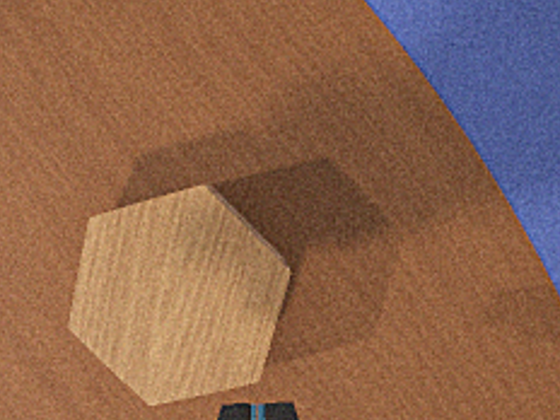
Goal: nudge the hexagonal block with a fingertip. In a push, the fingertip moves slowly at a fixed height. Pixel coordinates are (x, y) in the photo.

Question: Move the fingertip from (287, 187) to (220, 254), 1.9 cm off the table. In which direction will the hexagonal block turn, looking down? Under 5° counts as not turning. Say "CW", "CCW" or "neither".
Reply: neither
